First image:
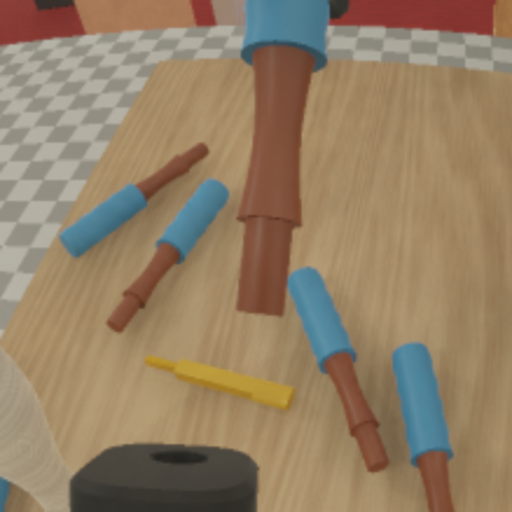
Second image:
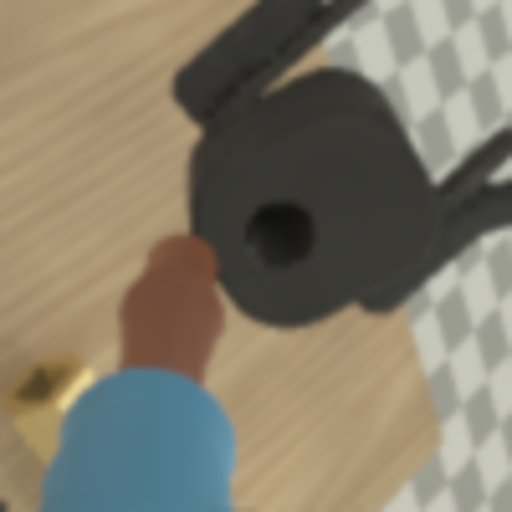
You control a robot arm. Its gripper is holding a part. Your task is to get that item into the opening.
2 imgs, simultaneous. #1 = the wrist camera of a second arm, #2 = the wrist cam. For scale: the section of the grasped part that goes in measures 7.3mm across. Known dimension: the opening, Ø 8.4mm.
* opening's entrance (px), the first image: [180, 456]
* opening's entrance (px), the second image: [281, 235]
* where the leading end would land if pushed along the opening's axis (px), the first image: [254, 449]
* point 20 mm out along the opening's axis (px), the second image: [295, 305]
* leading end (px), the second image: [181, 265]
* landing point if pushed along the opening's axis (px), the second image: [178, 196]
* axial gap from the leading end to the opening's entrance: 2.08 cm
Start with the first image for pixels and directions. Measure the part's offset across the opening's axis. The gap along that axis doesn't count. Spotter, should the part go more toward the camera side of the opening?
Yes
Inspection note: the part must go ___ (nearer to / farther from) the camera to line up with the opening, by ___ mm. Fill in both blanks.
Nearer to, 6.8 mm
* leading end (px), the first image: [259, 313]
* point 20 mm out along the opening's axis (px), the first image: [183, 317]
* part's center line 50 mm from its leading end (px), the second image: [135, 505]
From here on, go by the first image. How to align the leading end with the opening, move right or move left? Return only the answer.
left
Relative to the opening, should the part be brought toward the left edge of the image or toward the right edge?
It should be brought toward the left edge.
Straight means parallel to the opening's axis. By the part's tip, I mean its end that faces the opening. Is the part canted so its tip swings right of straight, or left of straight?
Left
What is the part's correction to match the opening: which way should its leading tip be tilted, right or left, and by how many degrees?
Right, 5 degrees
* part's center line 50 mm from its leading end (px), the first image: [287, 10]
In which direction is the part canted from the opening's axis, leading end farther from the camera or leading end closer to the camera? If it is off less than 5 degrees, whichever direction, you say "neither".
neither
